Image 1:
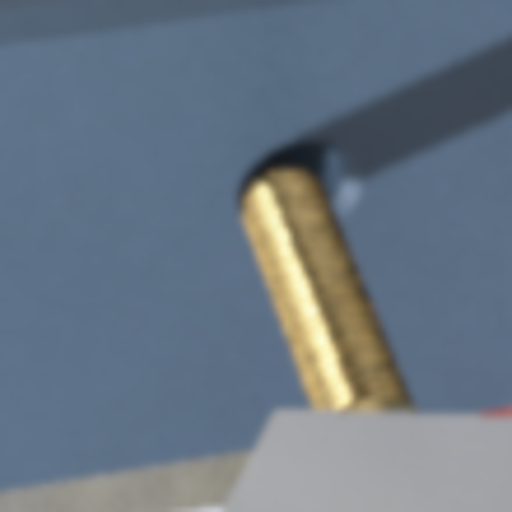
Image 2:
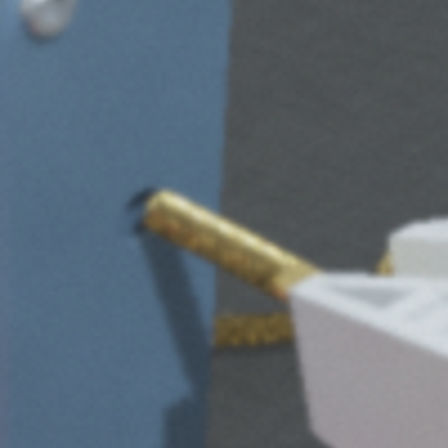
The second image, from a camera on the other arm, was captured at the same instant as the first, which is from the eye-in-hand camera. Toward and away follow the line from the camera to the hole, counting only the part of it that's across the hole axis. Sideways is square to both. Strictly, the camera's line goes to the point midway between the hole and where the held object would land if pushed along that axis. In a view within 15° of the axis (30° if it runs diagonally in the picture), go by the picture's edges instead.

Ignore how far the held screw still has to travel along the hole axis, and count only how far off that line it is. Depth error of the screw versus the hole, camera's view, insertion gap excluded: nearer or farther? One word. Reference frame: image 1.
nearer
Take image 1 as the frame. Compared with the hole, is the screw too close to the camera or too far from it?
Too close
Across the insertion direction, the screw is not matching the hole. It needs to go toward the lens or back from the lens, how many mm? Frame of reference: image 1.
Back from the lens, 1.1 mm.
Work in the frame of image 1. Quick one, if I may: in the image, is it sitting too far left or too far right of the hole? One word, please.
left
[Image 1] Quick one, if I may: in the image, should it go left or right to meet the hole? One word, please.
right
